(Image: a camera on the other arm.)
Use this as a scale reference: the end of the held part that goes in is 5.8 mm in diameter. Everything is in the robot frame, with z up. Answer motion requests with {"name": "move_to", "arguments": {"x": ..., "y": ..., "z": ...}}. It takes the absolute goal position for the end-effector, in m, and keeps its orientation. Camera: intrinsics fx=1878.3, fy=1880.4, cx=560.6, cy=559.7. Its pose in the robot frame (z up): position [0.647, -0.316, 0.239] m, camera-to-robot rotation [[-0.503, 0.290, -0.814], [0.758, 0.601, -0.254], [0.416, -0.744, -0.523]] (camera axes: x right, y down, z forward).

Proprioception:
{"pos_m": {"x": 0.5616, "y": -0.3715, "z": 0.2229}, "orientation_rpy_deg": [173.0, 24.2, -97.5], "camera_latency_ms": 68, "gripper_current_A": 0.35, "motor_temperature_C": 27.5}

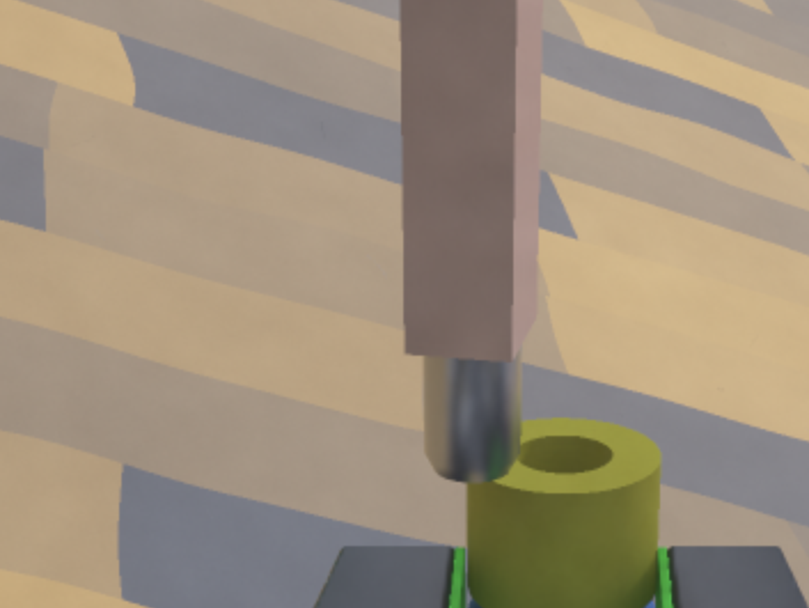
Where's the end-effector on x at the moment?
0.5616
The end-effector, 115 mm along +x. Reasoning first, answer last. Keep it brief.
Now at {"x": 0.5616, "y": -0.3715, "z": 0.2229}
Move by {"x": 0.1150, "y": 0.0000, "z": 0.0000}
x: 0.5616 + 0.1150 = 0.6766
y: -0.3715 + 0.0000 = -0.3715
z: 0.2229 + 0.0000 = 0.2229
Final answer: {"name": "move_to", "arguments": {"x": 0.6766, "y": -0.3715, "z": 0.2229}}
